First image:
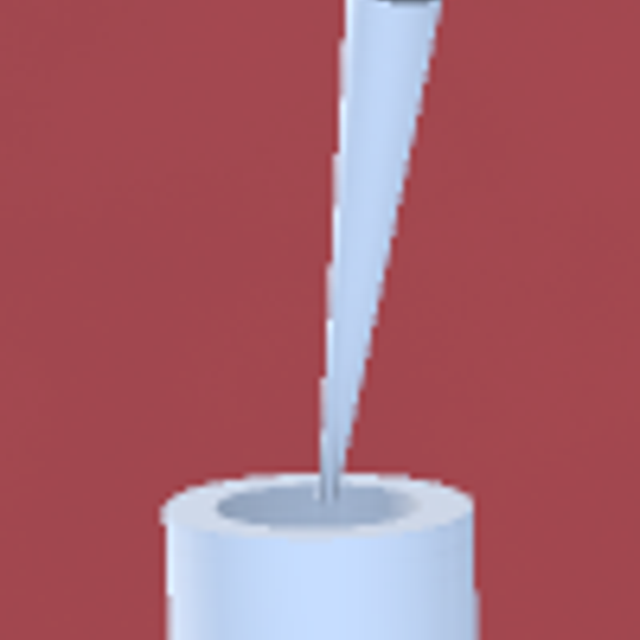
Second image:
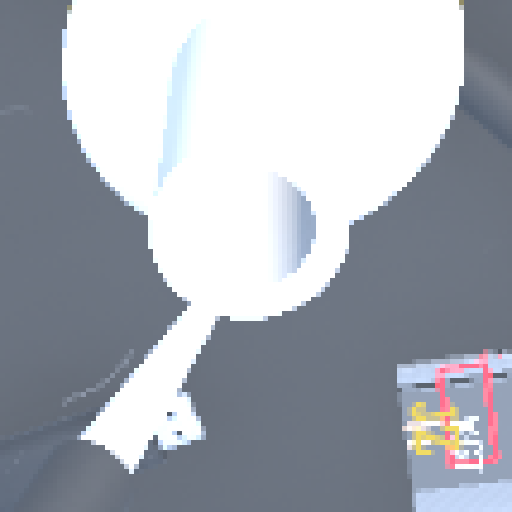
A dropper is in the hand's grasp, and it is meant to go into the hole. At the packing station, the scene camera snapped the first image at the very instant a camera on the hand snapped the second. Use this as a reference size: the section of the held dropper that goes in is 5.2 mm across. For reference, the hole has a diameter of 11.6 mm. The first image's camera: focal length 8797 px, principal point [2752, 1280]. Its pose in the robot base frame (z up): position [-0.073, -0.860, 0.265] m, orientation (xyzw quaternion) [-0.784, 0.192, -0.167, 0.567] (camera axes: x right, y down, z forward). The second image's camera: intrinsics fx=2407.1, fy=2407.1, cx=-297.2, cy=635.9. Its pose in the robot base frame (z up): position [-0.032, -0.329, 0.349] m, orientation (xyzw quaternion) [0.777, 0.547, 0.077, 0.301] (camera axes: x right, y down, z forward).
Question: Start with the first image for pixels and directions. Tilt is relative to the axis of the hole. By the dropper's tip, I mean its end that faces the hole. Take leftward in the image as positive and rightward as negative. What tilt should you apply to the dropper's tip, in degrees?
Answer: -8°

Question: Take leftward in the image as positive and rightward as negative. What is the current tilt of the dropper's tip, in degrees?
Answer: 8°

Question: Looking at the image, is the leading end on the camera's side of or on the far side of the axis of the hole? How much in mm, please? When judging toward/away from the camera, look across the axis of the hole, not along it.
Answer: Far side, 0.5 mm

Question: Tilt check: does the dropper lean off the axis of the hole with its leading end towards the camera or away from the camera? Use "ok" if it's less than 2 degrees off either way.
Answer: Away

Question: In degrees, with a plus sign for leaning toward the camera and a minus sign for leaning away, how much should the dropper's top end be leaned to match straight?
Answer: -20°
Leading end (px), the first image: [327, 498]
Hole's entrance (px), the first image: [318, 505]
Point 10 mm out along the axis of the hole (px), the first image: [312, 335]
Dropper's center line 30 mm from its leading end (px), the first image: [387, 48]
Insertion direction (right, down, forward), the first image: [-0.04, 0.95, 0.30]
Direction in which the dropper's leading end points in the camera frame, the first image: [-0.26, 0.79, 0.56]
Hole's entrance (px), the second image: [248, 230]
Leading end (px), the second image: [254, 236]
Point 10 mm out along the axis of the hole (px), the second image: [245, 279]
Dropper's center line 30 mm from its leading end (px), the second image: [118, 436]
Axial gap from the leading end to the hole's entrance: 0.3 mm
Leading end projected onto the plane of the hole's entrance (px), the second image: [254, 234]
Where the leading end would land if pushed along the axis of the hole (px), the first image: [327, 503]
